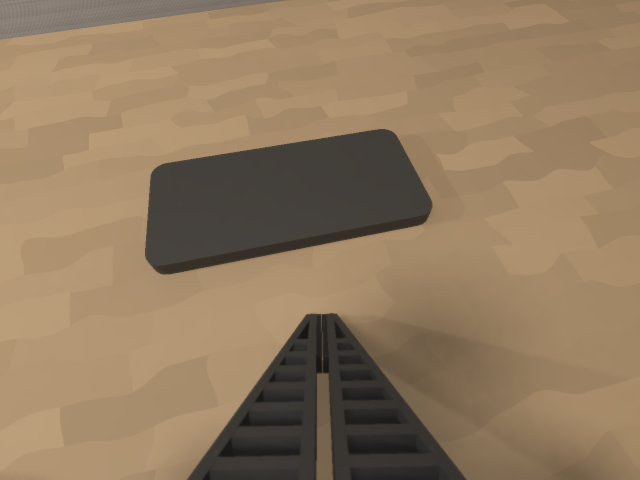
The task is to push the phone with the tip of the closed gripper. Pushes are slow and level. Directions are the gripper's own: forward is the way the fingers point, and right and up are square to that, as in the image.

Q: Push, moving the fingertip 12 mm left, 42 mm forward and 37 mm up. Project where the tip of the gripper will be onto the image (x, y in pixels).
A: (295, 211)

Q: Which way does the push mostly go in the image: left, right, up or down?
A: up

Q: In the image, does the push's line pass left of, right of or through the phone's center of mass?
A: Through it

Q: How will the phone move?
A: It slides along with almost no turn.
